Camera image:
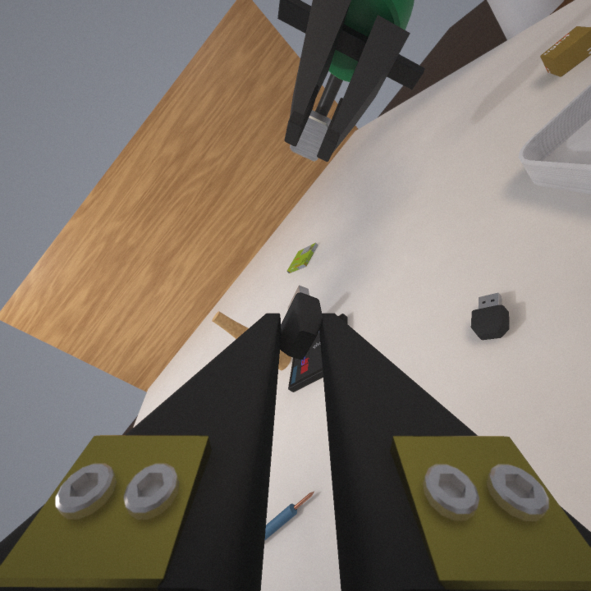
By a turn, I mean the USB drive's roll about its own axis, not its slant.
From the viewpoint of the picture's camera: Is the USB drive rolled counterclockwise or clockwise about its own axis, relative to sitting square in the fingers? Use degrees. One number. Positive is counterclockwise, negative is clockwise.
-24
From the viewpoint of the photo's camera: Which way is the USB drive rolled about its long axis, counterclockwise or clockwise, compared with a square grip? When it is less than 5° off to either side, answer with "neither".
Clockwise
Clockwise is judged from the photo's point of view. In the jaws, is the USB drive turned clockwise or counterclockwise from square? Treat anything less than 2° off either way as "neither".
Clockwise
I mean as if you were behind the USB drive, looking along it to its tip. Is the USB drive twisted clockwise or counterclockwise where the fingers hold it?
Clockwise
